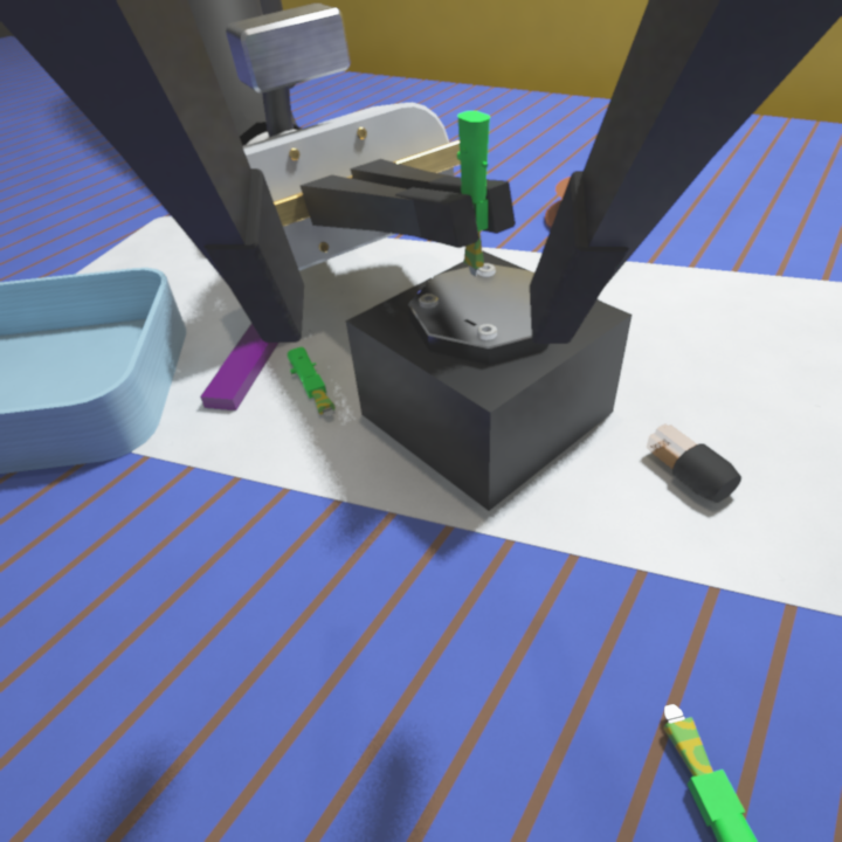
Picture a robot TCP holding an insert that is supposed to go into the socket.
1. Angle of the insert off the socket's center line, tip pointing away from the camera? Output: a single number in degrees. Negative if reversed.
1
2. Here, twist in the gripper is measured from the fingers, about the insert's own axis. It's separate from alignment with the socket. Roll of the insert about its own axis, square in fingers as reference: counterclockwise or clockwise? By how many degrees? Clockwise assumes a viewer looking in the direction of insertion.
Hard to tell from this view: somewhere between 29° clockwise and 12° counterclockwise. A closer look or another angle would help.
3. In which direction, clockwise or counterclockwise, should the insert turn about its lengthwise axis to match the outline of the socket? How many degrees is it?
Hard to tell from this view: probably between 30° clockwise and 12° counterclockwise. A closer look or another angle would help.
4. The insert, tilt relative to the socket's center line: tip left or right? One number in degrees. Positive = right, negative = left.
0
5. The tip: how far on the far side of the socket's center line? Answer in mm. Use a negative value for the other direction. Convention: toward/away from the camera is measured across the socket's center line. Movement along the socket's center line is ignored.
4.6
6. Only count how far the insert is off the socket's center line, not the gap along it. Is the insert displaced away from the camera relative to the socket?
Yes
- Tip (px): [473, 275]
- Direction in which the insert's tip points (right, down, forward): [0.06, 0.72, 0.69]
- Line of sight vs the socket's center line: 57°
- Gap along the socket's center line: 16.0 mm
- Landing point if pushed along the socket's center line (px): [473, 315]
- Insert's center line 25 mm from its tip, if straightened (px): [473, 204]
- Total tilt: 1°
